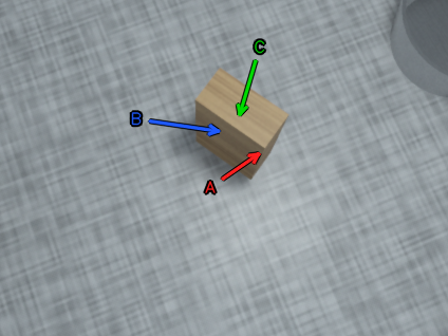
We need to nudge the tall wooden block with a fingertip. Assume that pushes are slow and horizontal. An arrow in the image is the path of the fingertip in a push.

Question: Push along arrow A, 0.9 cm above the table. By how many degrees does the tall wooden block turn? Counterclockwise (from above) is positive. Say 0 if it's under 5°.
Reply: 21
